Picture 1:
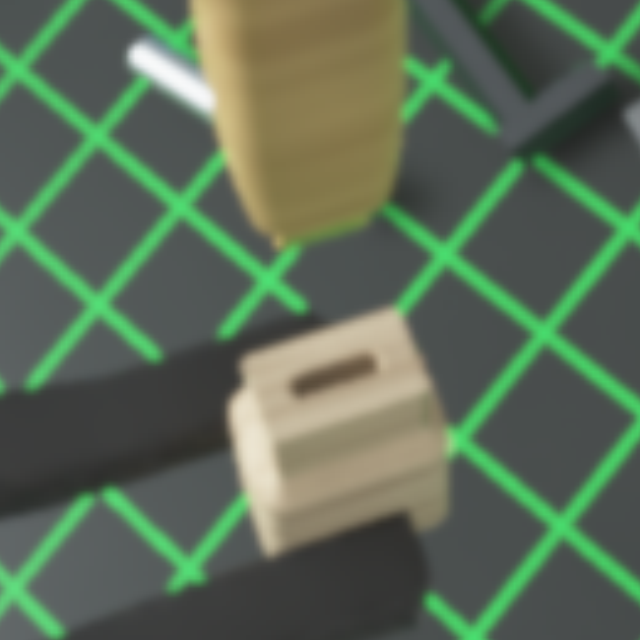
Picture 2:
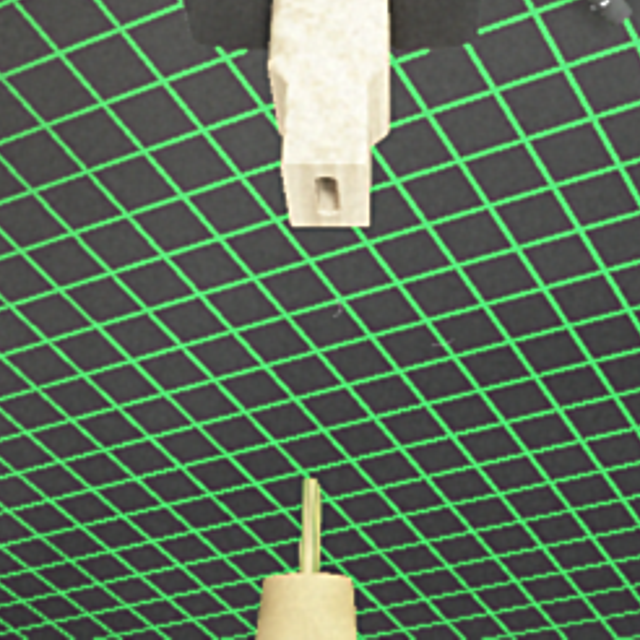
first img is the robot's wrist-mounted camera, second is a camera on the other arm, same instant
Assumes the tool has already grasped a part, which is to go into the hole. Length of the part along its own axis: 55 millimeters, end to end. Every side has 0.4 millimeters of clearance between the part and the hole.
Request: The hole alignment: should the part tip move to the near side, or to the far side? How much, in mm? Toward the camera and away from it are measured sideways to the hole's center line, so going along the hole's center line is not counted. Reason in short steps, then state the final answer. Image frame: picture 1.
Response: Picture 1: tip at [322, 232], hole at [335, 374]
Picture 2: tip at [312, 488], hole at [327, 196]
Let g be the gap along the axis, d the offset away from picture 1's camera, and s the offset to the right in picture 1
s ≈ 0.0 mm
In picture 1 it looks 8.4 mm out along the axis: 0.39 g + 0.92 d = 8.4
In picture 2 it looks 19.9 mm out along the axis: 0.9 g + 0.08 d + 0.43 s = 19.9
Solving: g = 22.1 mm, d = -0.3 mm
Answer: 0.3 mm to the far side

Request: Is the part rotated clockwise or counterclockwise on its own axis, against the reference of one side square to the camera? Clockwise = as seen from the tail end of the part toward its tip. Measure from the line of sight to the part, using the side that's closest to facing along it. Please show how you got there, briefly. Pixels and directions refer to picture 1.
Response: Across its tip, its midline runs from [277, 246] to [366, 217]
Square to the camera, that would run from [275, 237] to [368, 227]
So it's rolled about 13° counterclockwise
Answer: Counterclockwise

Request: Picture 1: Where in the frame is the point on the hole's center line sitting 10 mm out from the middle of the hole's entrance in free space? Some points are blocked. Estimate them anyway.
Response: [329, 312]

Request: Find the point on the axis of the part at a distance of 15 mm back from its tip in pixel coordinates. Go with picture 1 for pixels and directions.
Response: [309, 107]

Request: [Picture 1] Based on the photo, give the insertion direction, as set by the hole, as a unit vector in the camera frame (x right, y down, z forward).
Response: [0.03, 0.55, 0.84]

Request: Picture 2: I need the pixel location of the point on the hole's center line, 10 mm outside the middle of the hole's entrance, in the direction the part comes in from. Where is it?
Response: [322, 319]

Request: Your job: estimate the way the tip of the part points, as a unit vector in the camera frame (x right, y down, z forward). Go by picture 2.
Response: [-0.01, -0.83, 0.56]

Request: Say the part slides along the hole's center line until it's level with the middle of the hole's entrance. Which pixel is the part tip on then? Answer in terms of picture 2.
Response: [323, 196]

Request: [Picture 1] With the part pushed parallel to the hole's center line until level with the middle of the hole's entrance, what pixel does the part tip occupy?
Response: [335, 378]
